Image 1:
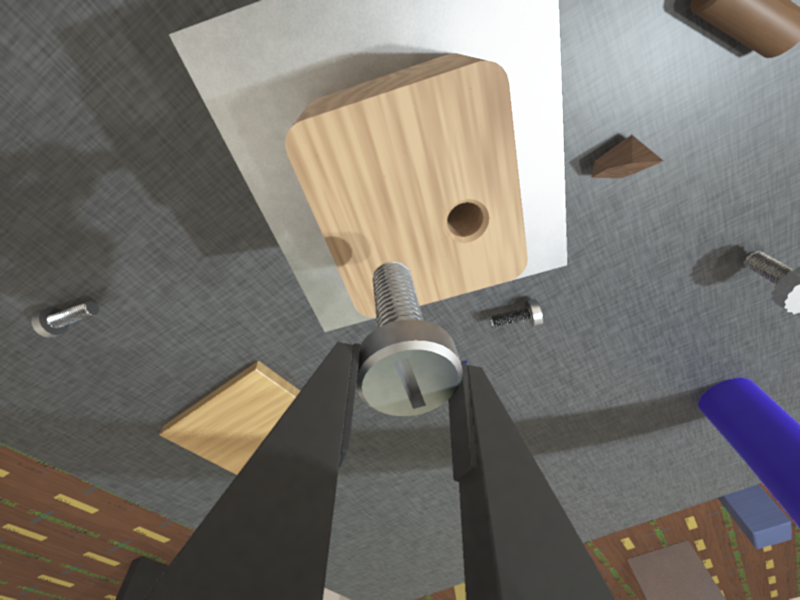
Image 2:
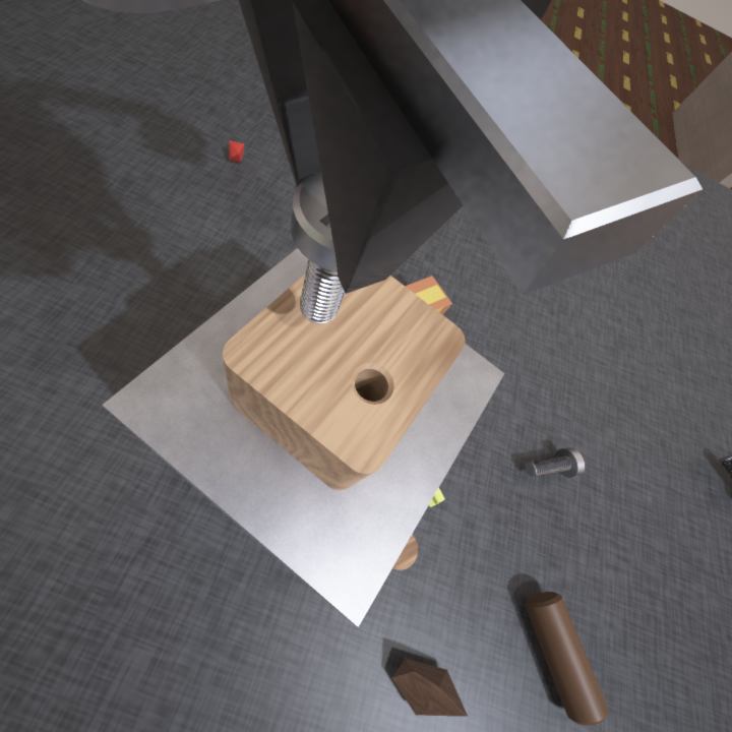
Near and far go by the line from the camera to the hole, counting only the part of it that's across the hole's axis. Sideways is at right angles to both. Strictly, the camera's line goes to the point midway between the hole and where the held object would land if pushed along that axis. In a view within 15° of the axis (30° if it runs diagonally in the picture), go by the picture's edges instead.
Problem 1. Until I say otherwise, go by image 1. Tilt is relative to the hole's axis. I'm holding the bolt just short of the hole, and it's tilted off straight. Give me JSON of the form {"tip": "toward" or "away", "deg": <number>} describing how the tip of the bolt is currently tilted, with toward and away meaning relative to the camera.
{"tip": "toward", "deg": 2}

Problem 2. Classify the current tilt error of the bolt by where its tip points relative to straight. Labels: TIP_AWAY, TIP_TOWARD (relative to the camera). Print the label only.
TIP_TOWARD

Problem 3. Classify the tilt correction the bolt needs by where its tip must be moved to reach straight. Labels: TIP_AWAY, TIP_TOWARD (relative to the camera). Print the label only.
TIP_AWAY

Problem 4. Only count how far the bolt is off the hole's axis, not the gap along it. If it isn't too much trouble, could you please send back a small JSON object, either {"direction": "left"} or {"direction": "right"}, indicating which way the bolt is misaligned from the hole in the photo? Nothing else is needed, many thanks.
{"direction": "left"}

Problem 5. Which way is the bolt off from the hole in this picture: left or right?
left

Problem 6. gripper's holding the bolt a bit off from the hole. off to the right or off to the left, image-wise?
to the left
